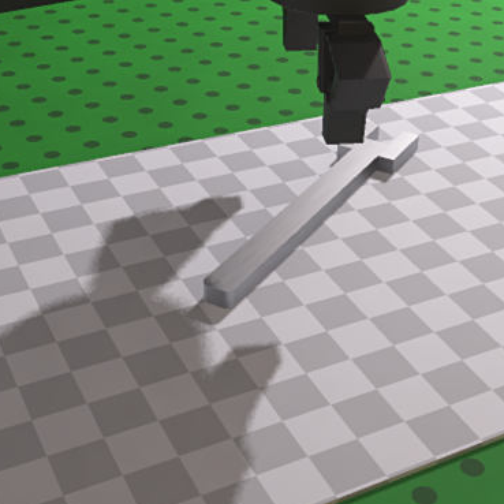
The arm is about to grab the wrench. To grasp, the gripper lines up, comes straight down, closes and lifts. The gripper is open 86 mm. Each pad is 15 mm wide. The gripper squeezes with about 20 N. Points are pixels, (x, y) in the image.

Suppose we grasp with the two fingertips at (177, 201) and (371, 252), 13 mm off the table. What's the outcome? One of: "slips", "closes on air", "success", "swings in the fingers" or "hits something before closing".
closes on air
